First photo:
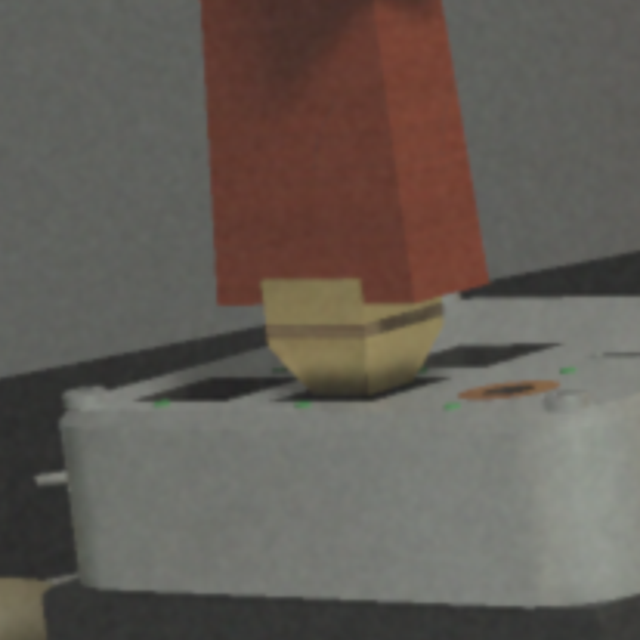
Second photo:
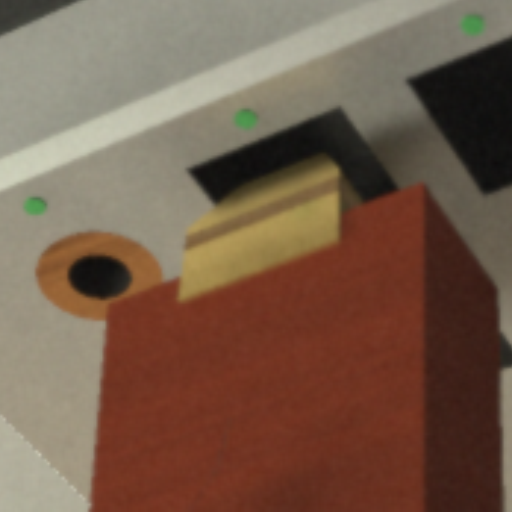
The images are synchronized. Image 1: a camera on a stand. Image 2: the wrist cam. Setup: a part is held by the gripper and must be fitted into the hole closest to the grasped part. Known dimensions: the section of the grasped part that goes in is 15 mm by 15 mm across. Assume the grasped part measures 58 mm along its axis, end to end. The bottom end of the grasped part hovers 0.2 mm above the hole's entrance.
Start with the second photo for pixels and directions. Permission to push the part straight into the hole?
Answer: Yes. It's lined up and straight, so slide it straight in.
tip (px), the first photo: (362, 387)
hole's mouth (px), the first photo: (360, 389)
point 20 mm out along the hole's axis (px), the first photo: (341, 222)
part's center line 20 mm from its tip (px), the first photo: (344, 220)
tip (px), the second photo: (305, 199)
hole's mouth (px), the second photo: (305, 195)
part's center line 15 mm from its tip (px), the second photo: (301, 333)
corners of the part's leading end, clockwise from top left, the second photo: (242, 185), (324, 152), (369, 212), (288, 244)
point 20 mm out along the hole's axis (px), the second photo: (299, 379)
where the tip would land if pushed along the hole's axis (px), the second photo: (306, 197)
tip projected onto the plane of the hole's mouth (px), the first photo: (362, 389)
